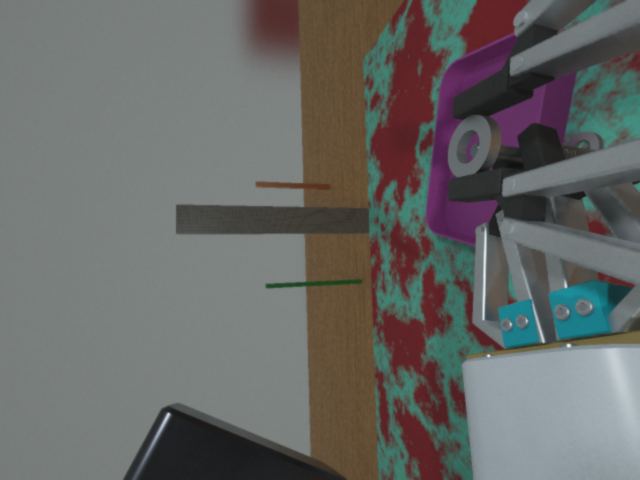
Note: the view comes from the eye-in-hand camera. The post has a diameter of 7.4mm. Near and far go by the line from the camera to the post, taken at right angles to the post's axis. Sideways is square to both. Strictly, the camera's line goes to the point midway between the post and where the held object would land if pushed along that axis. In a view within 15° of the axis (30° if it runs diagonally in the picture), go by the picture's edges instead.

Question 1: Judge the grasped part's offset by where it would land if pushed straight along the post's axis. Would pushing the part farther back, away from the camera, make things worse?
No
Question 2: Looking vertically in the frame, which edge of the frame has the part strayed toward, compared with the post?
The top edge
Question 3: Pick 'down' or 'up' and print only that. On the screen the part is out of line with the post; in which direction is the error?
up
